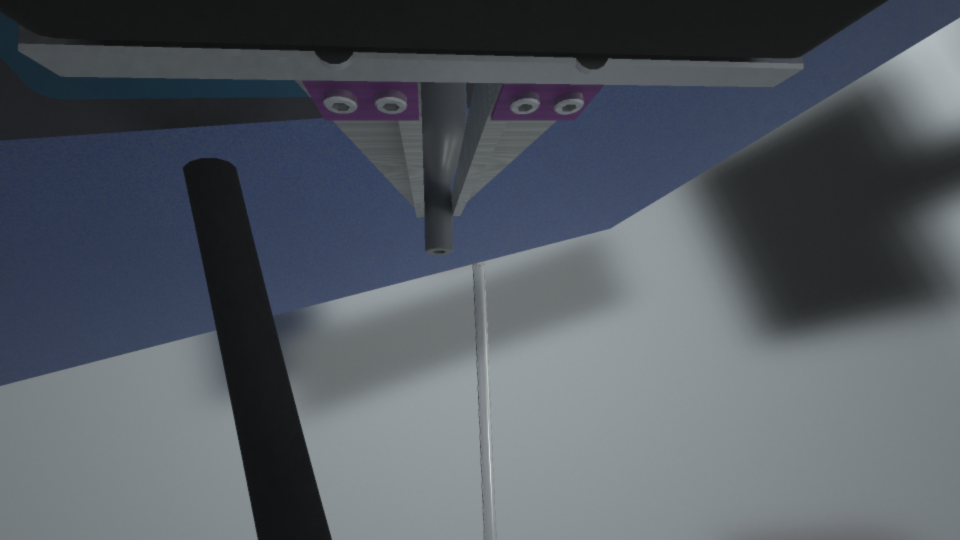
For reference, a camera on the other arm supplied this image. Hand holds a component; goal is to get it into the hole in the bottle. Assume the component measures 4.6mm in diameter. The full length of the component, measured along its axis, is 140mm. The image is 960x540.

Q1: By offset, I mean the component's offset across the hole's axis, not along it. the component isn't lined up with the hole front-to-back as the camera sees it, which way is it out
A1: forward, toward the camera

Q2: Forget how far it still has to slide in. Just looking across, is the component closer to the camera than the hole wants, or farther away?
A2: closer

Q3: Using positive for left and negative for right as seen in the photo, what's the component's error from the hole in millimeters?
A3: -16.0 mm

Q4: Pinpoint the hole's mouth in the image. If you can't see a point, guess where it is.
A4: x=439, y=252

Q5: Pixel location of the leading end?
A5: x=478, y=264

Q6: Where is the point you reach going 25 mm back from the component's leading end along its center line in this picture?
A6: x=481, y=331

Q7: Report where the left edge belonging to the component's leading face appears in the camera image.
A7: x=472, y=264

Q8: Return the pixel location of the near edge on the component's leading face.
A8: x=478, y=263

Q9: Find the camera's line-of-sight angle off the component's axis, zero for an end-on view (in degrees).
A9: 78

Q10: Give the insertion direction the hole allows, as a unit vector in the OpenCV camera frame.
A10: [-0.05, -0.98, 0.19]

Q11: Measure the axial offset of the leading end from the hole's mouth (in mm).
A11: 11.8

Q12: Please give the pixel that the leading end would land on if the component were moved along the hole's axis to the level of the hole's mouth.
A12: x=477, y=235

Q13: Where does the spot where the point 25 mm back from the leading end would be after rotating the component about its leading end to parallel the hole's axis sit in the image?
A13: x=481, y=331
